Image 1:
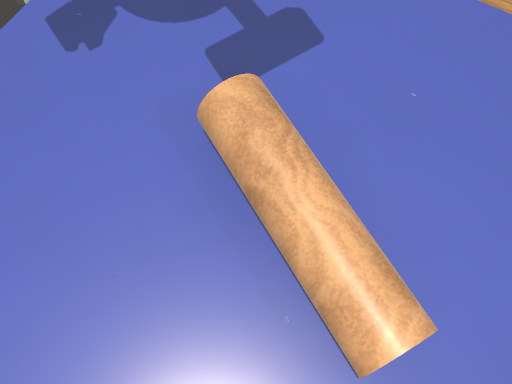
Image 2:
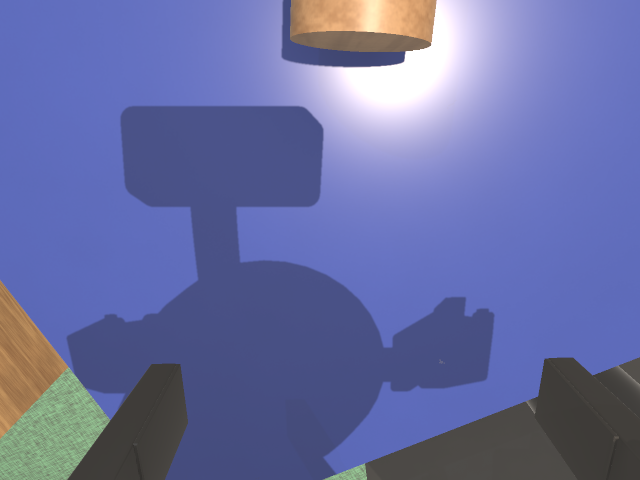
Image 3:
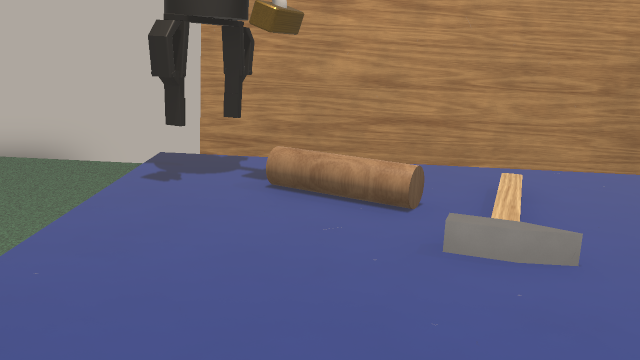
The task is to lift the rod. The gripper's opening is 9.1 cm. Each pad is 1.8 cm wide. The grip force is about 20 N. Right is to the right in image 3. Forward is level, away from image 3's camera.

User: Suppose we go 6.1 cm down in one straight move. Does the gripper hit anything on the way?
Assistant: Yes
